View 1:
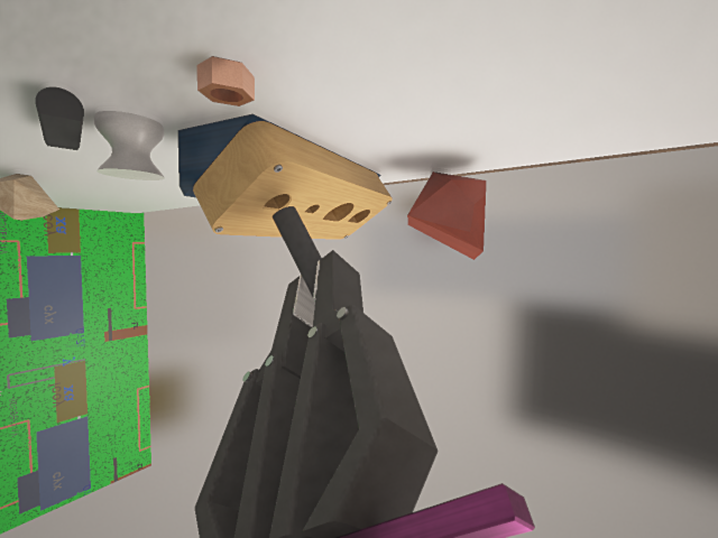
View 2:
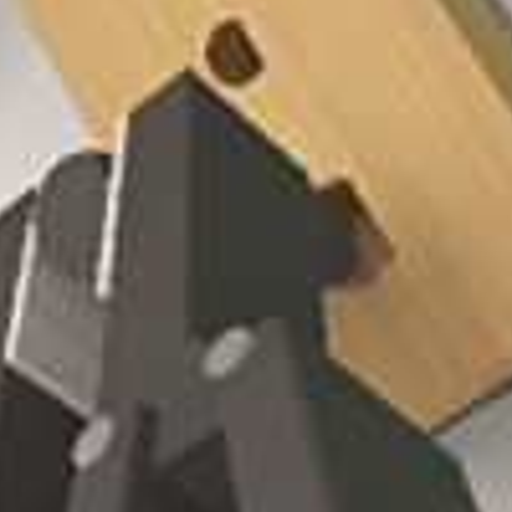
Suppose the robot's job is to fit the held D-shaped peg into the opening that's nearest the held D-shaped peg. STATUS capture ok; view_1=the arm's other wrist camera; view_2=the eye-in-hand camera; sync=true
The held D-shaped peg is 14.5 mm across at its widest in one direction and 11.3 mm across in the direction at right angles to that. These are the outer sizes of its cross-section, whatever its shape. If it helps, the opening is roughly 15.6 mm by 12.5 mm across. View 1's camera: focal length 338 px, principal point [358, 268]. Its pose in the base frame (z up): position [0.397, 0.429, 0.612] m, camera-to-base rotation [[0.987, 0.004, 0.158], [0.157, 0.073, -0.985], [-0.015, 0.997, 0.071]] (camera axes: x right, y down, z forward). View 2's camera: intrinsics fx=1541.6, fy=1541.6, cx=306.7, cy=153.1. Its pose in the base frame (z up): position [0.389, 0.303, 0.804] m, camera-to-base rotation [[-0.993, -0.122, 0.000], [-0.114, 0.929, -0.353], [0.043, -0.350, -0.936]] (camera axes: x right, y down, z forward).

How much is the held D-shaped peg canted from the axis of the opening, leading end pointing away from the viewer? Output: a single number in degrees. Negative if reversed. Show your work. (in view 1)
Leading end at [283, 213]
30 mm back along its center line: [308, 260]
If it were straight, that would be at [309, 259]
The difference has a component of 1.1 px away from the viewer
At about 0.56 px/mm, that's 1.1 / 0.56 = 2.0 mm
Its back end leans asin(2.0 / 30) = 4° that way, so its leading end points toward the viewer
Final answer: -4

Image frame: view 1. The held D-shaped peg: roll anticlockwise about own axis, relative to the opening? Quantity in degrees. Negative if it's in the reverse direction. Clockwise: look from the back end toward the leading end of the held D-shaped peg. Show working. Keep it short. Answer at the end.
Across its leading end, its midline runs from [276, 219] to [291, 207]
Matched to the opening, that would run from [276, 219] to [290, 207]
So it's rolled about 2° clockwise
Final answer: -2
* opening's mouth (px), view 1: [277, 203]
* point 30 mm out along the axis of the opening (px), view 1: [302, 248]
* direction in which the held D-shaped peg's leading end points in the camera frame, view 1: [-0.47, -0.87, 0.14]
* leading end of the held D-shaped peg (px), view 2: [320, 240]
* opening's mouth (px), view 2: [344, 232]
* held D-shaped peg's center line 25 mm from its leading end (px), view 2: [236, 231]
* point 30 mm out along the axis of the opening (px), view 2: [241, 236]
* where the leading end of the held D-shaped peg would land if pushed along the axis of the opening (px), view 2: [342, 239]
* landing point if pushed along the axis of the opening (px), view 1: [277, 202]
